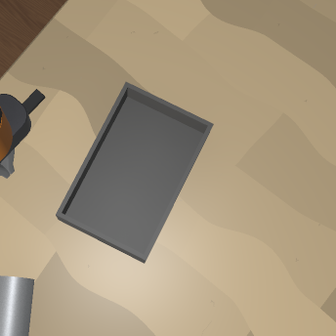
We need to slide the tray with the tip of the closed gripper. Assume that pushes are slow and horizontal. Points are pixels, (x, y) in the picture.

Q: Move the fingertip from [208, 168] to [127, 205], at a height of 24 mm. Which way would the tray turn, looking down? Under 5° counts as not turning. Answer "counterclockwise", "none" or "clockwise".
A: clockwise
